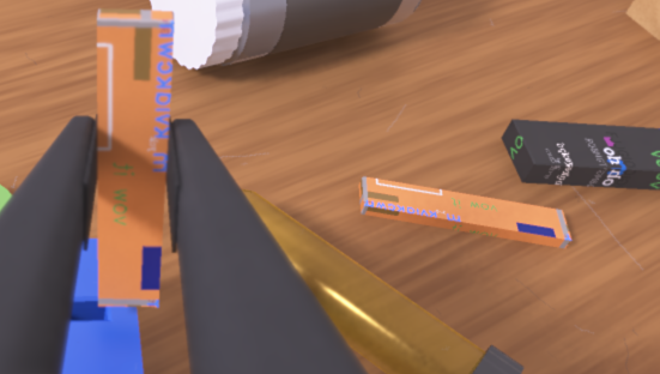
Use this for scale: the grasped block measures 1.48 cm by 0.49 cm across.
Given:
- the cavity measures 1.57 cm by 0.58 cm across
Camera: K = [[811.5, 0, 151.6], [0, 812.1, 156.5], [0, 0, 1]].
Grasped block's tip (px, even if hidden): x=128, y=300
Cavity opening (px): x=76, y=309
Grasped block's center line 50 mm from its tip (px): x=132, y=131
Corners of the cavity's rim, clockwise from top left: x=45, y=300, x=106, y=298, x=108, y=318, x=45, y=319
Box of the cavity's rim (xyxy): [45, 298, 108, 319]
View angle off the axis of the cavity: 33.2°
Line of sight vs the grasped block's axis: 44.7°
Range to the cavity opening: 21.1 cm
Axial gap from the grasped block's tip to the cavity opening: 8 mm
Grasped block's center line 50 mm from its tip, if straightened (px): x=150, y=161
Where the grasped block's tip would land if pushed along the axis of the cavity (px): x=125, y=317
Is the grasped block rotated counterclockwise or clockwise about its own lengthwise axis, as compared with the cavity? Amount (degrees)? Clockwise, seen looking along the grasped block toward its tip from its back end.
Clockwise, 6.2°
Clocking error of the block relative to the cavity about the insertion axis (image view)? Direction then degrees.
CW 6.2 deg
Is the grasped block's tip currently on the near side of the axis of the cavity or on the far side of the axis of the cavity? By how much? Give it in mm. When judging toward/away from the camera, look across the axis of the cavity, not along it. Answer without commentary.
Near side, 1 mm
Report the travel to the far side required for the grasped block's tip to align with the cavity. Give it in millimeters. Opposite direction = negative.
+1
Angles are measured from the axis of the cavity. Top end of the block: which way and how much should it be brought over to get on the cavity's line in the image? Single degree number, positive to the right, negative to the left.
4.8°
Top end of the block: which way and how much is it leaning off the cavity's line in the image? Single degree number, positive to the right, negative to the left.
-4.8°
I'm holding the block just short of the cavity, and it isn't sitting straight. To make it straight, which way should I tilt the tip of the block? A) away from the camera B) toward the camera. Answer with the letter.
A
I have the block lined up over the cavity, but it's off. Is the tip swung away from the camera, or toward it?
Toward the camera.
